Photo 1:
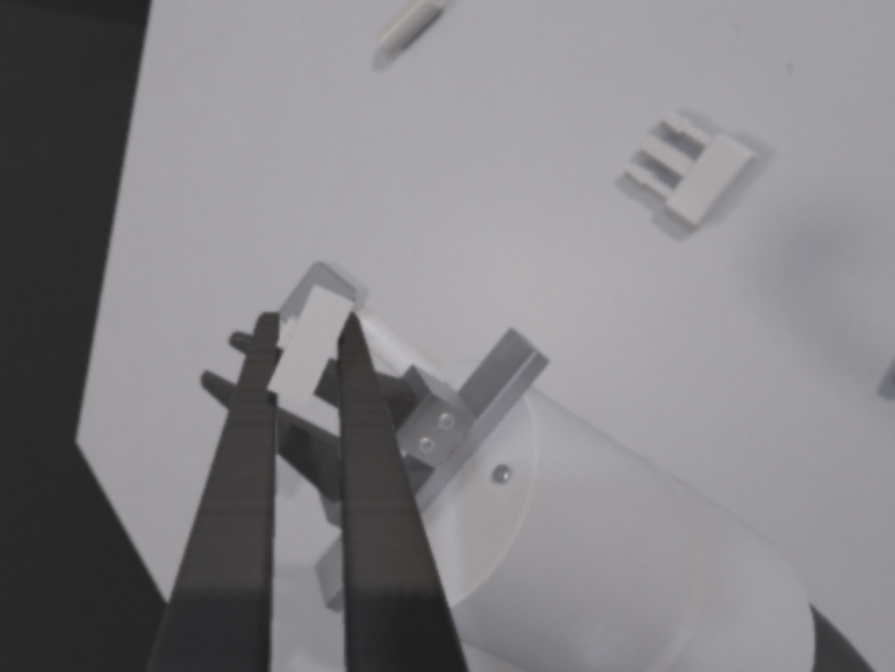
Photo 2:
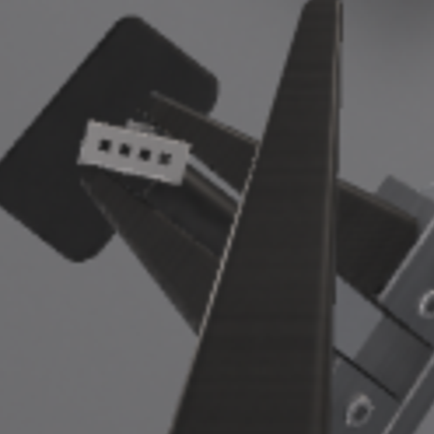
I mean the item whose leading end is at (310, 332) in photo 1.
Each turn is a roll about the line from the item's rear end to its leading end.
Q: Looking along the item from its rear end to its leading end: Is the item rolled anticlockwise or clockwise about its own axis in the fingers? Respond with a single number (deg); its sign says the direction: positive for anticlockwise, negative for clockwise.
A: -24
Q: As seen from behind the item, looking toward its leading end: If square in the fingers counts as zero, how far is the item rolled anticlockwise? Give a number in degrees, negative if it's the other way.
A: -24
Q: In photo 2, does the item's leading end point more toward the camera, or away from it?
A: Toward
